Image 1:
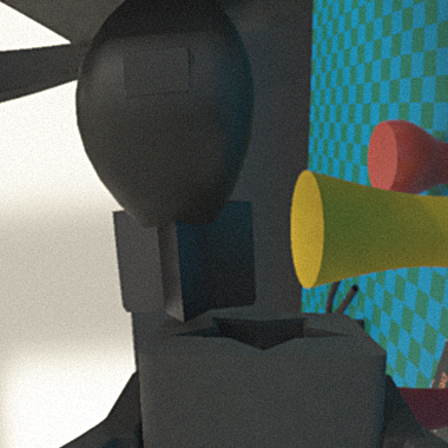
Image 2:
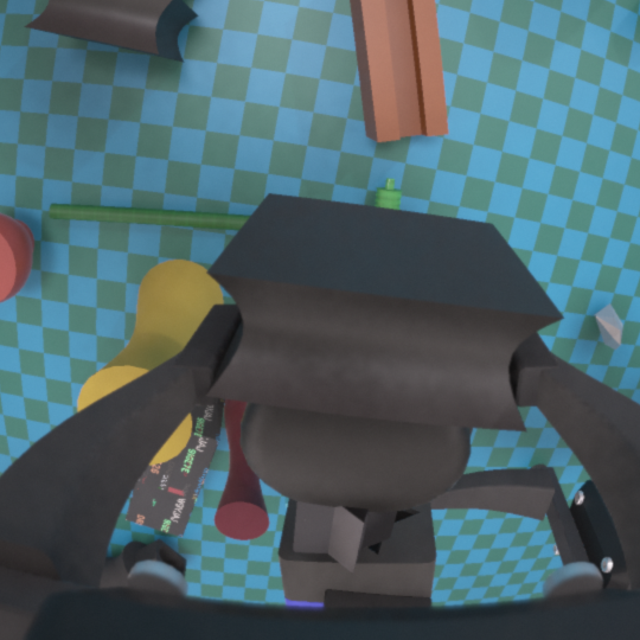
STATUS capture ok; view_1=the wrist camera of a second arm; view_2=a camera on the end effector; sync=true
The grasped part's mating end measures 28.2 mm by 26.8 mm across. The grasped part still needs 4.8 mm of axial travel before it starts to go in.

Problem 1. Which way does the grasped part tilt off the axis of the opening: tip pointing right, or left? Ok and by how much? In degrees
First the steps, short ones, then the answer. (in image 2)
Tip at (338, 535)
50 mm back along its center line: (361, 393)
If it were straight, that would be at (333, 385)
The difference has a component of 28.3 px right
At about 4.29 px/mm, that's 28.3 / 4.29 = 6.6 mm
Its rear end leans asin(6.6 / 50) = 8° that way, so its tip points left
Final answer: left, 8 degrees
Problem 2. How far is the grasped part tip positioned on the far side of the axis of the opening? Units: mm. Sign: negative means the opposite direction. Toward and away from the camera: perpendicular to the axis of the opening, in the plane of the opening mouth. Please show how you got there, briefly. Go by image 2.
Image 2: tip at (338, 535), opening at (358, 512)
Image 1: tip at (190, 302), opening at (261, 329)
Let g be the gap along the axis, d the offset away from image 2's camera, and s the offset to the right in image 2
s ≈ -6.3 mm
In image 2 it looks -6.8 mm out along the axis: 0.73 g + 0.69 d + 0.02 s = -6.8
In image 1 it looks -15.3 mm across the axis (right is positive): 1.0 d + 0.08 s = -15.3
Solving: g = 4.8 mm, d = -14.8 mm
Final answer: -14.8
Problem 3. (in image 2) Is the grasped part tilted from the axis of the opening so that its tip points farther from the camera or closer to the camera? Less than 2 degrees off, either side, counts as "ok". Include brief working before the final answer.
Tip at (338, 535)
50 mm back along its center line: (361, 393)
If it were straight, that would be at (333, 385)
The difference has a component of 6.1 px closer to the camera
At about 2.15 px/mm, that's 6.1 / 2.15 = 2.8 mm
Its rear end leans asin(2.8 / 50) = 3° that way, so its tip points farther from the camera
Final answer: farther
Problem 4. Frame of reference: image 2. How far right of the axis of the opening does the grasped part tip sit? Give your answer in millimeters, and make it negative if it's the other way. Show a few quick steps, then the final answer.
Tip at (338, 535), opening at (358, 512)
Gap along the axis ≈ 4.8 mm
Pushed straight in, it lands at (338, 546)
Its miss has a component of 21.1 px left
Scale that way ≈ 3.34 px/mm
Offset = 21.1 / 3.34 = 6.3 mm
Final answer: -6.3
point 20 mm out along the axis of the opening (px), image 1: (262, 232)
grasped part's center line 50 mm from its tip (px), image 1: (175, 68)
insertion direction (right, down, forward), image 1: [0.00, 0.97, 0.23]
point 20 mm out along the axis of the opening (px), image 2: (358, 462)
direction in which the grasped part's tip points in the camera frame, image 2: [-0.13, 0.92, 0.37]
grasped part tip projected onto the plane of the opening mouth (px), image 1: (191, 324)
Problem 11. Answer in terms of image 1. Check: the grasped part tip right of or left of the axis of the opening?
left
